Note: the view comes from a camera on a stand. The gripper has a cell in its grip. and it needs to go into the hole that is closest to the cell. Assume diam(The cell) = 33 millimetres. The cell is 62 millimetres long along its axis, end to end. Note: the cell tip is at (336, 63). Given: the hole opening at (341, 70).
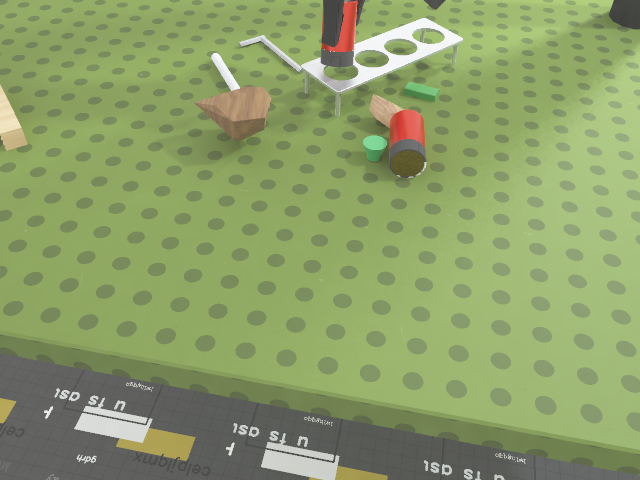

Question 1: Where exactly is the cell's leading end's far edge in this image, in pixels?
(337, 59)

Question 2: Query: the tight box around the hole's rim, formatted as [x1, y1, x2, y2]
[323, 61, 358, 80]

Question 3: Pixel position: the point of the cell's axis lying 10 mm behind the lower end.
(337, 53)

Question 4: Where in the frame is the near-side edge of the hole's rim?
(340, 80)

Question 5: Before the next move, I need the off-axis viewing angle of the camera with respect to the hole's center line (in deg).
59

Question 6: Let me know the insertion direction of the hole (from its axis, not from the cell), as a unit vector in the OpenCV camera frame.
[-0.02, 0.70, 0.71]

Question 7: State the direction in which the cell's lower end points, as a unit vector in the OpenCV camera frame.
[-0.04, 0.87, 0.49]

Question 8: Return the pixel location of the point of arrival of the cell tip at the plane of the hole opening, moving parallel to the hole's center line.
(336, 68)

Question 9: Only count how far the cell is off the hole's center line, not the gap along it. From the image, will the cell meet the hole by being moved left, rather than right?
No

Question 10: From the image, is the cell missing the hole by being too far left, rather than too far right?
Yes

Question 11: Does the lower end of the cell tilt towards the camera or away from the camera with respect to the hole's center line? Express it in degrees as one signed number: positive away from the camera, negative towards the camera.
-16

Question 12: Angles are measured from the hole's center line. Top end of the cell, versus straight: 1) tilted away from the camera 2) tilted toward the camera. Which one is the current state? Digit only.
1

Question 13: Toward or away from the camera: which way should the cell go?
Toward the camera

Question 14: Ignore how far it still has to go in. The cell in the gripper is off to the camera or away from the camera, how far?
Away from the camera, 3.4 mm.
